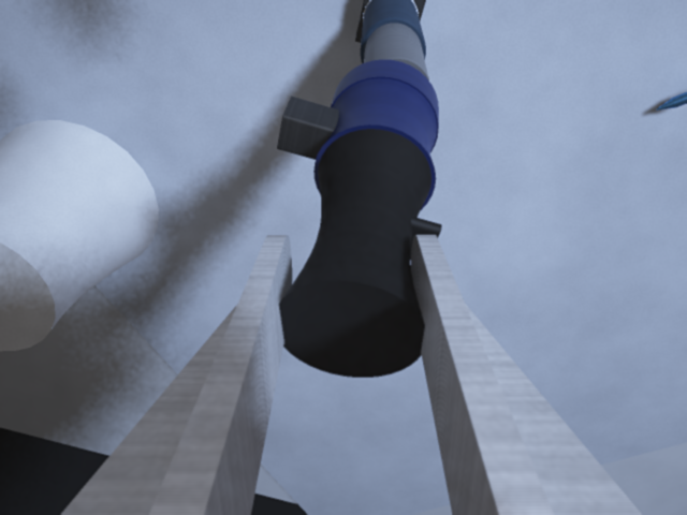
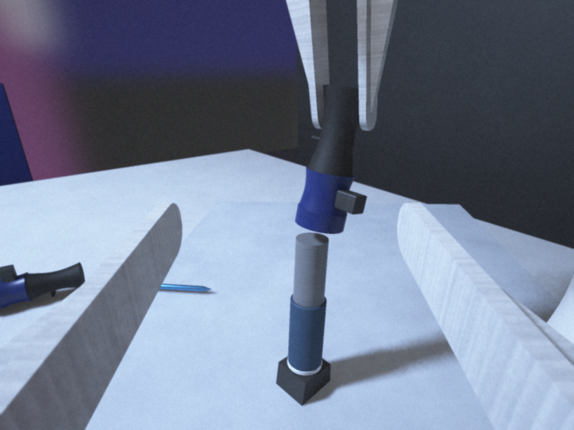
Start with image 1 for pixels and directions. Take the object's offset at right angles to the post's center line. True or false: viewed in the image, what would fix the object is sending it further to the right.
True

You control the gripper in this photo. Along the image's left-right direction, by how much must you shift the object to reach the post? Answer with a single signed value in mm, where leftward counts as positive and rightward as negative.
-3.0 mm

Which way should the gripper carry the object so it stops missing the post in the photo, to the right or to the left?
It should carry it to the right.

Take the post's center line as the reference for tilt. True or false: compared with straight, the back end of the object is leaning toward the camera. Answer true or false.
false

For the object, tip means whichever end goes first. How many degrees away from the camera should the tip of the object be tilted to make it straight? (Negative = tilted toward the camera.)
7°

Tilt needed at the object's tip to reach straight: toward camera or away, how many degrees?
Away, 7°

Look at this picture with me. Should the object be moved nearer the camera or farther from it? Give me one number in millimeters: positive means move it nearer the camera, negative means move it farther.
+1.0 mm

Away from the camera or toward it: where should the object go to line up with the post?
Toward it

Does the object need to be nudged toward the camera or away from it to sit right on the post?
Toward it

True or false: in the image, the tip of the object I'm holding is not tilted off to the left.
True

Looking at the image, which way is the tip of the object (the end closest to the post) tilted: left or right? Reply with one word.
right
